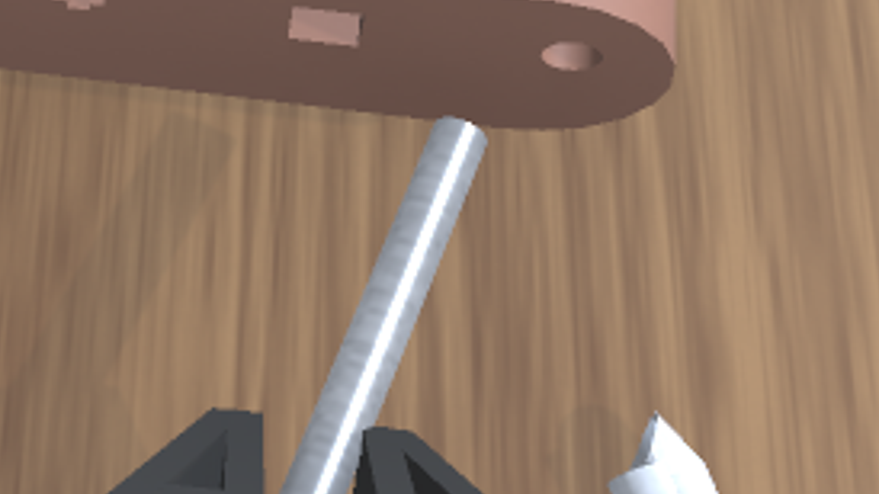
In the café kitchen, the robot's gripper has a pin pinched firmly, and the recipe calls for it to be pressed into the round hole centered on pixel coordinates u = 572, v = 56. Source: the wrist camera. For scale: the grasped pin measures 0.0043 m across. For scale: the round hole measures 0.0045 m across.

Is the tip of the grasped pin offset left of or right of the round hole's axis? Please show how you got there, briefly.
Tip at (460, 133), round hole at (572, 56)
Gap along the axis ≈ 3.7 mm
Pushed straight in, it lands at (463, 89)
Its miss has a component of 107.0 px left
Scale that way ≈ 13.31 px/mm
Offset = 107.0 / 13.31 = 8.0 mm
Answer: left
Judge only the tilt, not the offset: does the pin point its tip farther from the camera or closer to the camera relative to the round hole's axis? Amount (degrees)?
farther, 6°
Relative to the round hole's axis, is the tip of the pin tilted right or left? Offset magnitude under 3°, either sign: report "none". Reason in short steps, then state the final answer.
Tip at (460, 133)
20 mm back along its center line: (366, 362)
If it were straight, that would be at (445, 389)
The difference has a component of 78.7 px left
At about 14.01 px/mm, that's 78.7 / 14.01 = 5.6 mm
Its back end leans asin(5.6 / 20) = 16° that way, so its tip points right
Answer: right
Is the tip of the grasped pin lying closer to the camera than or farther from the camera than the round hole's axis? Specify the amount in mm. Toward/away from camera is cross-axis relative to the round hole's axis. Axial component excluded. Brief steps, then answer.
Tip at (460, 133), round hole at (572, 56)
Gap along the axis ≈ 3.7 mm
Pushed straight in, it lands at (463, 89)
Its miss has a component of 38.6 px farther from the camera
Scale that way ≈ 5.71 px/mm
Offset = 38.6 / 5.71 = 6.8 mm
Answer: farther, 6.8 mm
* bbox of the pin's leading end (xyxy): [434, 117, 487, 149]
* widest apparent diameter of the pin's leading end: 56 px
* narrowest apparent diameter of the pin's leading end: 26 px
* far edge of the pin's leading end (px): (459, 147)
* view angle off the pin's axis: 62°
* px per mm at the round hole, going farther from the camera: 6.0
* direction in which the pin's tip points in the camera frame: [0.38, -0.77, 0.51]
